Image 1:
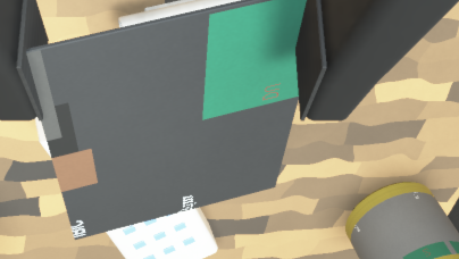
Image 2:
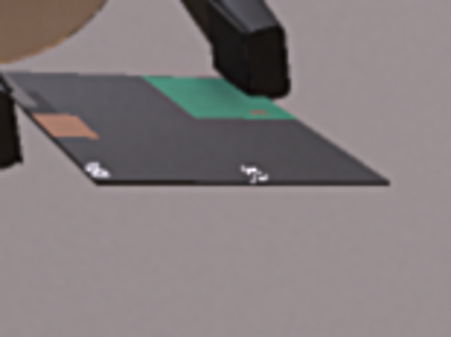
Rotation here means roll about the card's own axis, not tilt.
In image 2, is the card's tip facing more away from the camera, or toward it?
Toward
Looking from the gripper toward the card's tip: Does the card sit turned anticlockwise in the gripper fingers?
Yes
